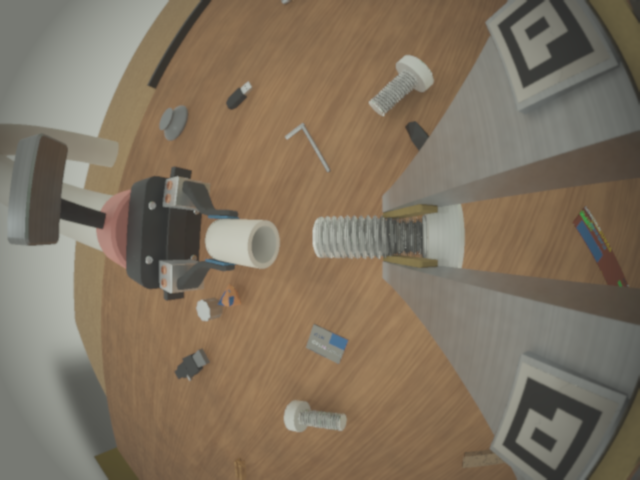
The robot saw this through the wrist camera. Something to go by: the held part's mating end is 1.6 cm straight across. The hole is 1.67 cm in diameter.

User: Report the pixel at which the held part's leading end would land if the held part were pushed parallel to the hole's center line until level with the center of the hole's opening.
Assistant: [265, 233]

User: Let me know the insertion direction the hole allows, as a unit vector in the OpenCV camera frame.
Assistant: [-0.87, -0.07, 0.48]

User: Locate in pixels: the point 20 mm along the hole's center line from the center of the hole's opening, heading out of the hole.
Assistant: [302, 248]

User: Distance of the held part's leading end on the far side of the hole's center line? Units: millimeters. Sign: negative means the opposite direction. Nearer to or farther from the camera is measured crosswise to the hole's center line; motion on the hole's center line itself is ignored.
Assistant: 0.0

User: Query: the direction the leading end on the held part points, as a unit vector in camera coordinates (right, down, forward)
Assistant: [-0.94, 0.00, 0.35]

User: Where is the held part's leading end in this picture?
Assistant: [319, 237]

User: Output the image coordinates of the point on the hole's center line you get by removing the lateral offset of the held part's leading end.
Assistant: [318, 250]

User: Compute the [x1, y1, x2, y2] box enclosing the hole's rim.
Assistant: [251, 225, 276, 263]

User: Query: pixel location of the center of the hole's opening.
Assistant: [264, 244]

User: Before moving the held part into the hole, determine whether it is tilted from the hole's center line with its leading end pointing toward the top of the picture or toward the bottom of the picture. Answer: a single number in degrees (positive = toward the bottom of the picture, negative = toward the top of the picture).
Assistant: 5

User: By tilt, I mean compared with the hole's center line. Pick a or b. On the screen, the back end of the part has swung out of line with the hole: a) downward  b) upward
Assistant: b

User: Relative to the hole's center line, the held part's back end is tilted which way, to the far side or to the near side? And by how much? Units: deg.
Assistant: Far side, 8 deg
